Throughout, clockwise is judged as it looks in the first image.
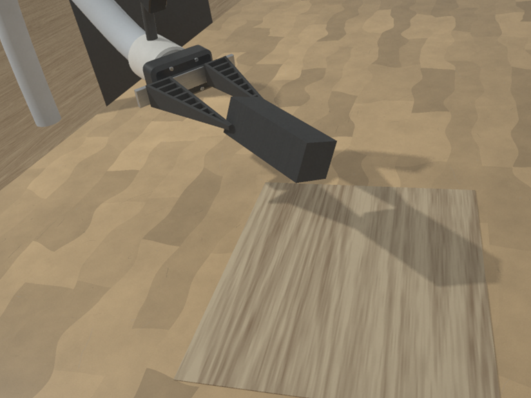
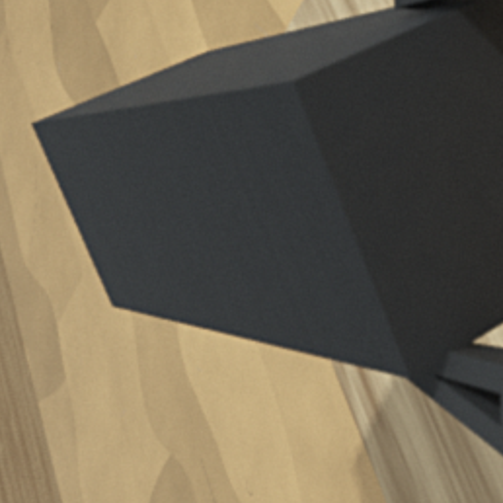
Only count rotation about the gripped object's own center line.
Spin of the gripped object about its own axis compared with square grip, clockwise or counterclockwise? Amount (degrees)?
clockwise, 23°
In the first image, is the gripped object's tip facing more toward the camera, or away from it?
toward
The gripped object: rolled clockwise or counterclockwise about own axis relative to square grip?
clockwise
